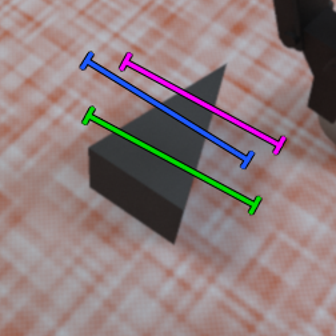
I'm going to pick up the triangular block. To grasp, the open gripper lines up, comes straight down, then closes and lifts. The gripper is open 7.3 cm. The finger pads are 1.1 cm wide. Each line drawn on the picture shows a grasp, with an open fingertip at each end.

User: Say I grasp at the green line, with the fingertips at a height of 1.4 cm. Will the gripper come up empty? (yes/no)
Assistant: no
